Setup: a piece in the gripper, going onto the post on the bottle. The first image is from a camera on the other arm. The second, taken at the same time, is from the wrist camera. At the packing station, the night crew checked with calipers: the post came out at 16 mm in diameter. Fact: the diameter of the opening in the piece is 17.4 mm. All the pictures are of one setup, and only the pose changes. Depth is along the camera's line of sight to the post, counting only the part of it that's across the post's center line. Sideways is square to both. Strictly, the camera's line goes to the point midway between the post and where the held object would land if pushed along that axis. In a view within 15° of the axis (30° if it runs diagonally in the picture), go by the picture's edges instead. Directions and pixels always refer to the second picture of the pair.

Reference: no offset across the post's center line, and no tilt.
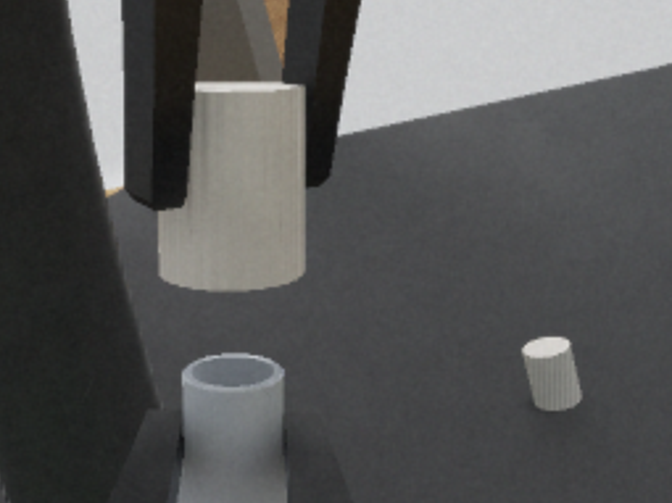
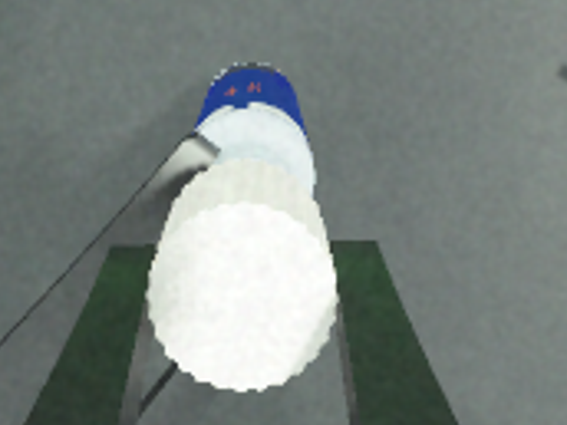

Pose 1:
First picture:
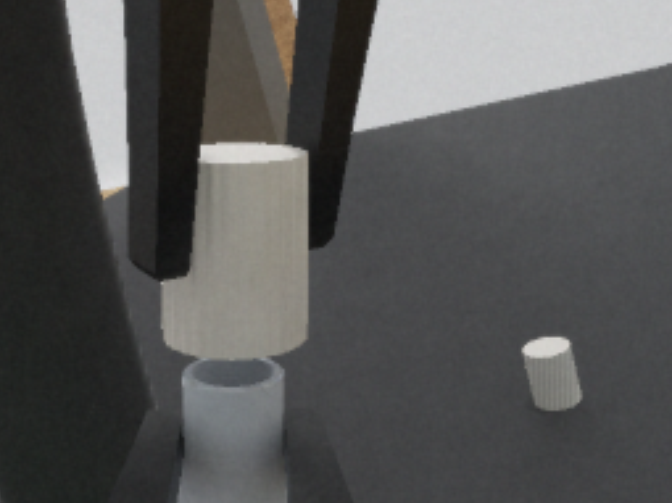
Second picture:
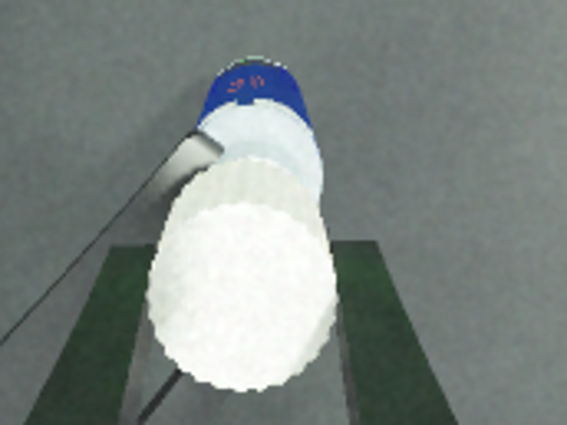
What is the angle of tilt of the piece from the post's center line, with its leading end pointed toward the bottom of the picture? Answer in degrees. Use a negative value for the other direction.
0
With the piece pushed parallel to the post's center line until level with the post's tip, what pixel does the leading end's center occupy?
[245, 225]

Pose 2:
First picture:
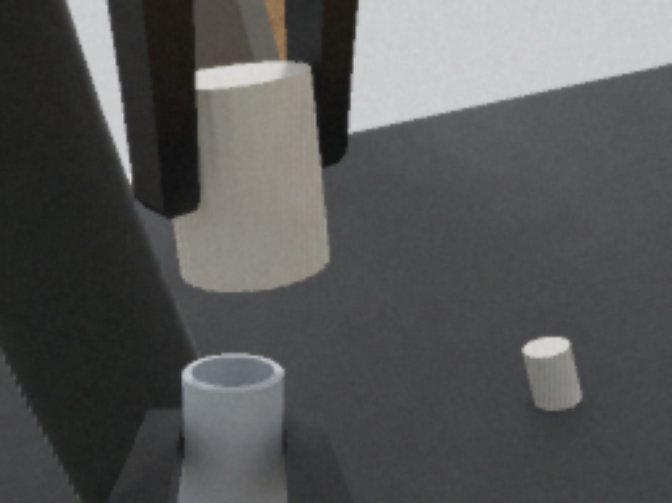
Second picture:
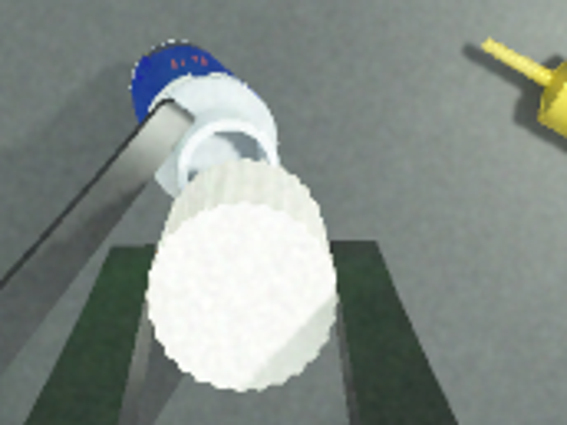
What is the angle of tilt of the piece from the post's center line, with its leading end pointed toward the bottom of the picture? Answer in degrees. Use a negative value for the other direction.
0
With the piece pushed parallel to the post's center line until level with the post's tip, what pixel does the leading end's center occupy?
[229, 207]

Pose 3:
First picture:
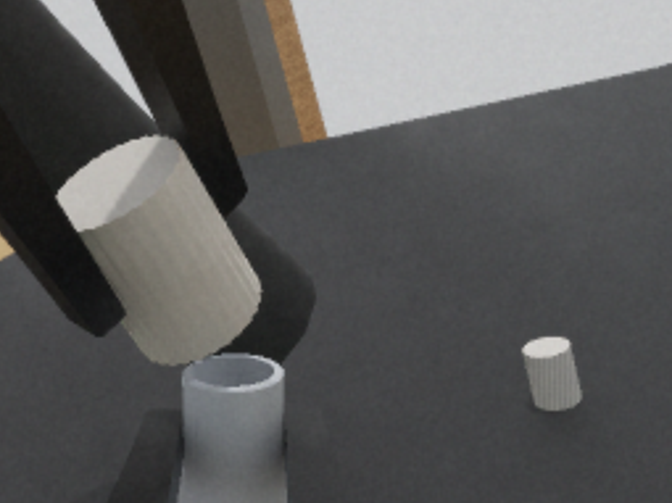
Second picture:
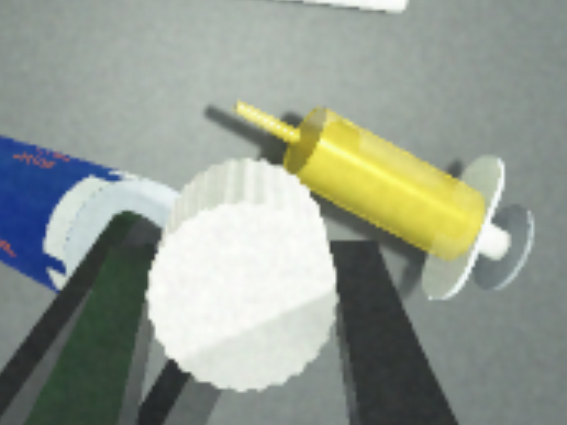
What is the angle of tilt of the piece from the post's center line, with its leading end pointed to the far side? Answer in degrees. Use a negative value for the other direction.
30
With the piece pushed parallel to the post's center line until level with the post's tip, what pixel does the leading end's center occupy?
[218, 227]

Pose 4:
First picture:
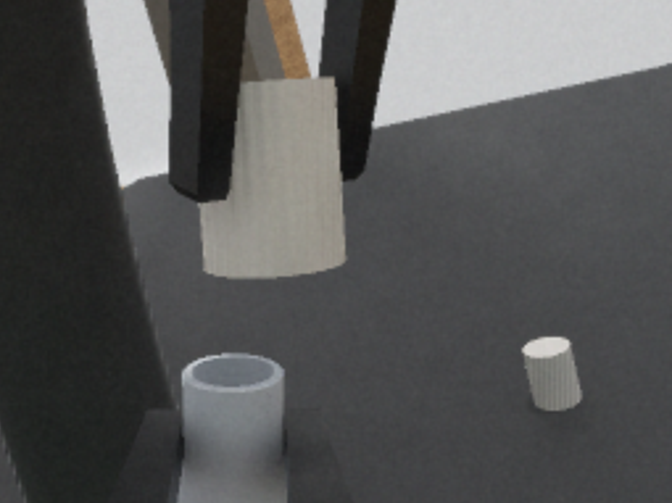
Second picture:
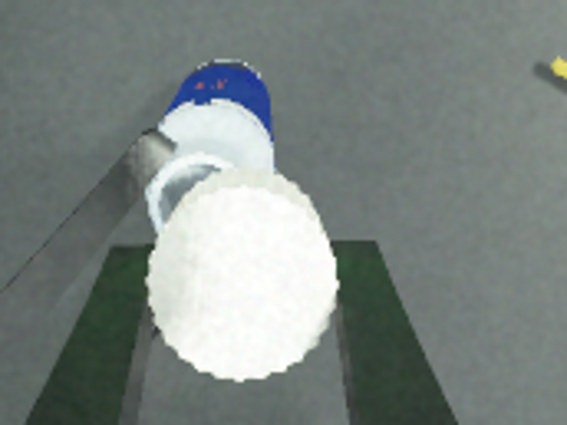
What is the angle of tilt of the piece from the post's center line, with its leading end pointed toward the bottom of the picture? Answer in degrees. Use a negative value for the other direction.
6
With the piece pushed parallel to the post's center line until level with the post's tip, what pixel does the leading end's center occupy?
[246, 218]
